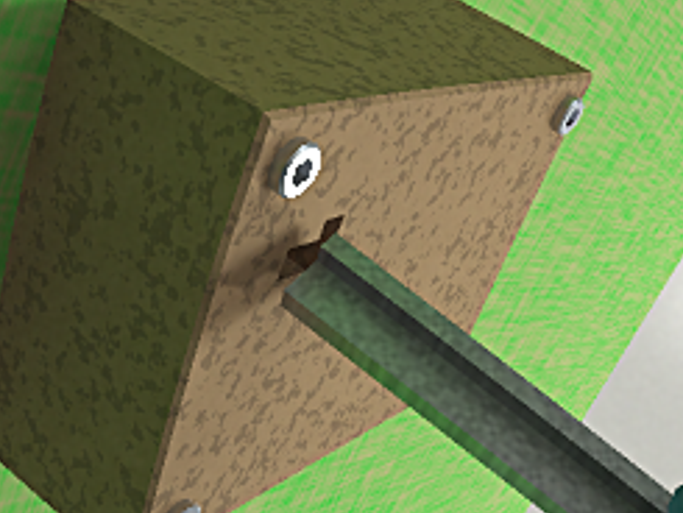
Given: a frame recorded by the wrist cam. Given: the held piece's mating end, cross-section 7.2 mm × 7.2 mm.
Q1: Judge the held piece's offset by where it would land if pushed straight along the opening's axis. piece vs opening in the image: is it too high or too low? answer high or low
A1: low

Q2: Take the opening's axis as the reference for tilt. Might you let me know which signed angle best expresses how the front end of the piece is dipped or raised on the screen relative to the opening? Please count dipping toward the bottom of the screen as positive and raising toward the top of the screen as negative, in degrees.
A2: -4°

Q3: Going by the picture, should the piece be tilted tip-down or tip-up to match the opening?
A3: tip-down

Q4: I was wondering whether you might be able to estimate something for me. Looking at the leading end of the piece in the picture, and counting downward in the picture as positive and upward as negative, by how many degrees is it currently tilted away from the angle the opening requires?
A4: -4°

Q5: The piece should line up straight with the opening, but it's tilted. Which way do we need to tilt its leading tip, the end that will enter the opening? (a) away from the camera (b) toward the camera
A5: a

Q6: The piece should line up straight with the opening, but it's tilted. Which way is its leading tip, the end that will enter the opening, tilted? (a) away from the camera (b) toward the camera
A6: b

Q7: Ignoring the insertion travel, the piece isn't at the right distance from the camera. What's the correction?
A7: Move it farther from the camera.
